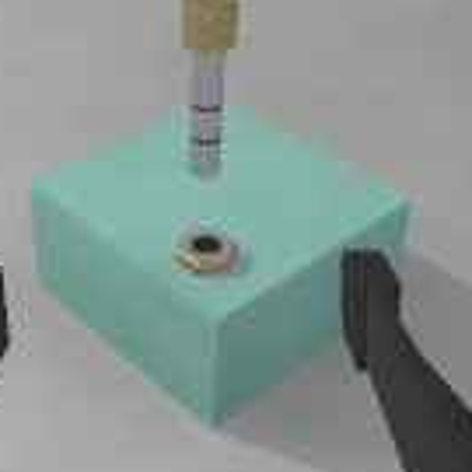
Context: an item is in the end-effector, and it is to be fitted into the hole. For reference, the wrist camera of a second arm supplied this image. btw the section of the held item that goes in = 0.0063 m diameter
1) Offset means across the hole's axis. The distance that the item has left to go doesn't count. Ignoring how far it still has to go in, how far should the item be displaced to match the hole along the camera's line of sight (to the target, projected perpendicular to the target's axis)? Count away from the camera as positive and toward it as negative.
-5 mm
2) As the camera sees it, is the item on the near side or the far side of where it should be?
the far side
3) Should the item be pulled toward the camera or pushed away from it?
pulled
